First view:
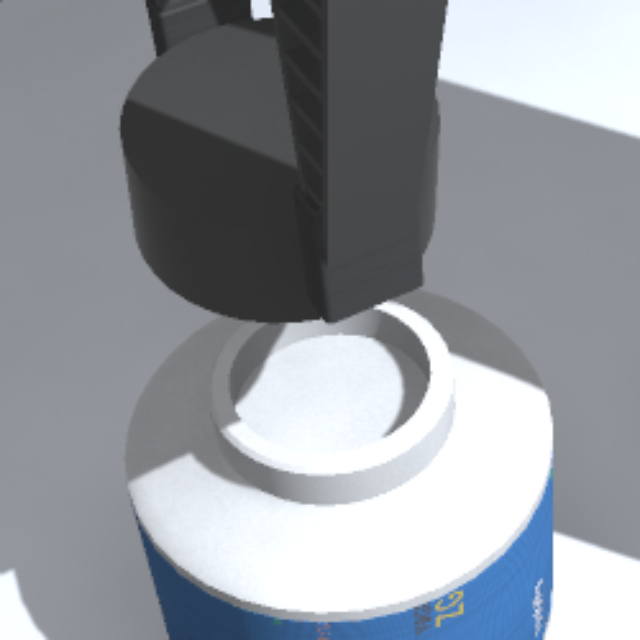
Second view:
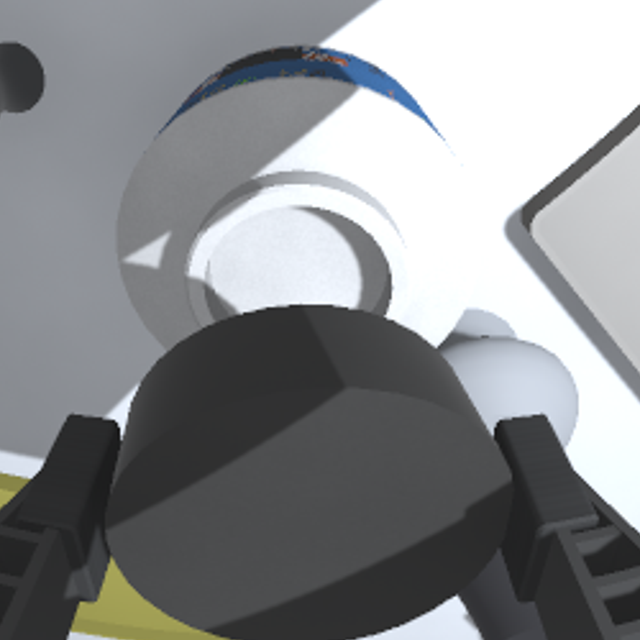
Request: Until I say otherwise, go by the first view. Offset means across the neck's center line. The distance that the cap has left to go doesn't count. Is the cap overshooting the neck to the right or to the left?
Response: left
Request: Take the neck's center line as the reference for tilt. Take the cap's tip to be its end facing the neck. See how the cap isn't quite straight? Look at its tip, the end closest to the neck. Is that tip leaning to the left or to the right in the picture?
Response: Left
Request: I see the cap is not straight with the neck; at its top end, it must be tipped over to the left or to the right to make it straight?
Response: It must be tipped to the left.
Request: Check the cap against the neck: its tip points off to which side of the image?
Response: Left
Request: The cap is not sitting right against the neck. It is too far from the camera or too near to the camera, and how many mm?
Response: Too near to the camera, by 2.3 mm.
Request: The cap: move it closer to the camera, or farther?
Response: Farther
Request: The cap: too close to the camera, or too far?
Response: Too close
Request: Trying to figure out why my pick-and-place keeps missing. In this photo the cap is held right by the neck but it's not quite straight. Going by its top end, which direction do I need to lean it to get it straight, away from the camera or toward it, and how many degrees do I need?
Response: Away from the camera, 4°
